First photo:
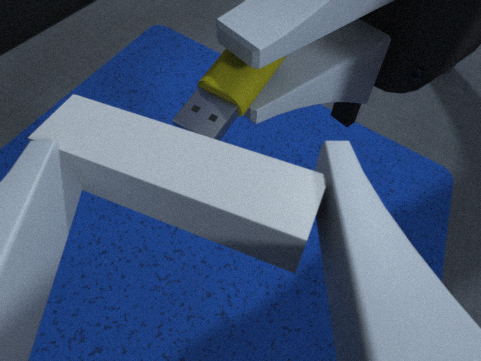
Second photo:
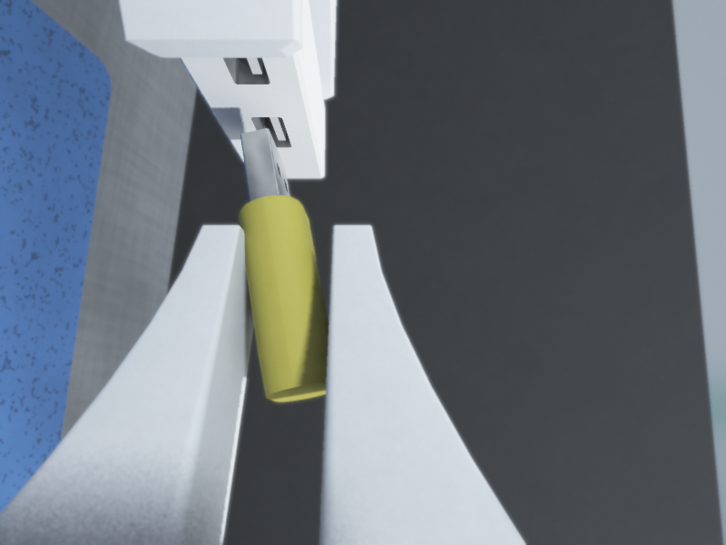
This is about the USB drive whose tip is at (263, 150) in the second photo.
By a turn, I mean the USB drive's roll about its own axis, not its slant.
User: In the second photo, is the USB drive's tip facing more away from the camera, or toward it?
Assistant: away

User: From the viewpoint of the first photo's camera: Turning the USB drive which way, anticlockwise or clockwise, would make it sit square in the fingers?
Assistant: anticlockwise
